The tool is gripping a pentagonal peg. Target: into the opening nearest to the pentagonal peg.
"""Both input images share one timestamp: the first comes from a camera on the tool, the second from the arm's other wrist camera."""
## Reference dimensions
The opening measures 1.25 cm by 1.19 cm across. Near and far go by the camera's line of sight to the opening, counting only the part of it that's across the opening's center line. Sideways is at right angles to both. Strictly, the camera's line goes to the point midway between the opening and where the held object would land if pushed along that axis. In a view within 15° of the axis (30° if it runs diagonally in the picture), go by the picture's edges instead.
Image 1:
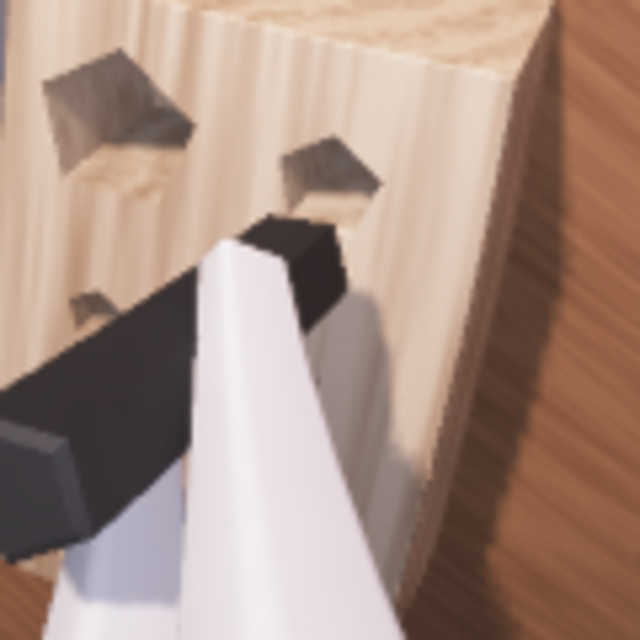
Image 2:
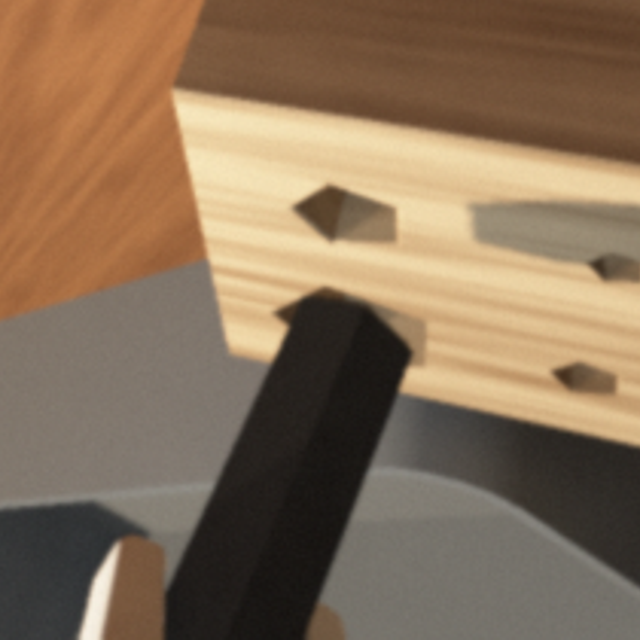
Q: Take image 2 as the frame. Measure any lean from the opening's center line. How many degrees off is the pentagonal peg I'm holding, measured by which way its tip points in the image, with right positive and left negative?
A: 11°

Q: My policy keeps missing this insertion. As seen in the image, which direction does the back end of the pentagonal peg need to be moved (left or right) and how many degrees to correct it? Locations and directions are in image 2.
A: Right, 11 degrees

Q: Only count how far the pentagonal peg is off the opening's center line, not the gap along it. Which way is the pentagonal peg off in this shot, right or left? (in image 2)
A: It's off to the right.

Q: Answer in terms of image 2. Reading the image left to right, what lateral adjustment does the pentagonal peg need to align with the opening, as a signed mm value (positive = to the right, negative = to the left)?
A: -3.0 mm

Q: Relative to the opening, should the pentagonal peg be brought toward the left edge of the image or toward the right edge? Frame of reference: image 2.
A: It should be brought toward the left edge.

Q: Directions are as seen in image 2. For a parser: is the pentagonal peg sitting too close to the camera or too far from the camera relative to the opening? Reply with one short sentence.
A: It is too close to the camera.

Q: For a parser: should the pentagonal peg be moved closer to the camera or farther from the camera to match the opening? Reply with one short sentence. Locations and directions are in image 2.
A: It should be moved farther from the camera.
